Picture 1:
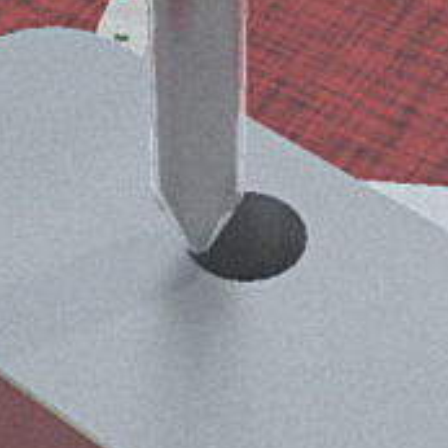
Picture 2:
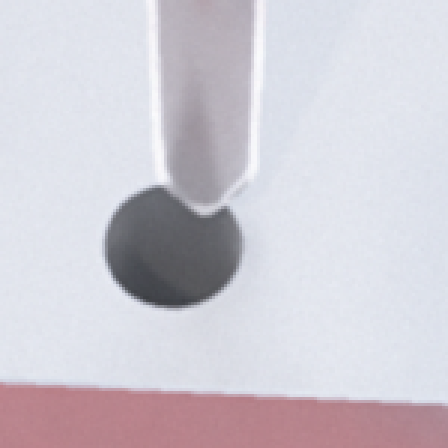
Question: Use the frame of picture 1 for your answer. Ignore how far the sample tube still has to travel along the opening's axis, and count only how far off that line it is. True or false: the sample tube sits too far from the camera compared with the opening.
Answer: False
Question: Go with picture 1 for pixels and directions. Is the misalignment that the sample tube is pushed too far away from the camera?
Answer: No
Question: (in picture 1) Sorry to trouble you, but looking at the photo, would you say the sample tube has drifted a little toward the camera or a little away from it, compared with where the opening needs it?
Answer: toward
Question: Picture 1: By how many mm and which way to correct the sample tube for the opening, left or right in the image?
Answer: 4.6 mm right
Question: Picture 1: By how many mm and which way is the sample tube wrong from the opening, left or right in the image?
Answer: 4.6 mm left
